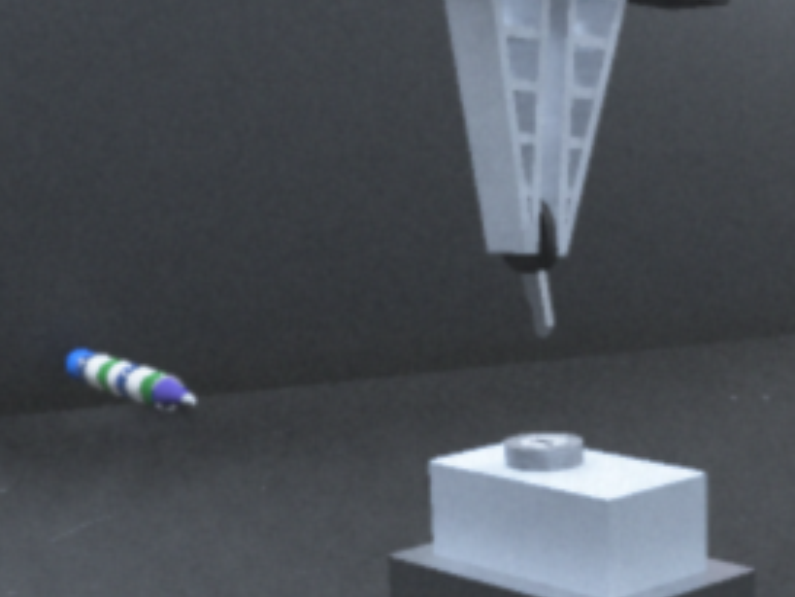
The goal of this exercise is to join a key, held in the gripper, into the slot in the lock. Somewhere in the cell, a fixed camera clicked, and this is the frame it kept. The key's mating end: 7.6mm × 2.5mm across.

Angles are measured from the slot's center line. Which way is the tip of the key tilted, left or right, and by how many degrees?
Right, 7.5 degrees
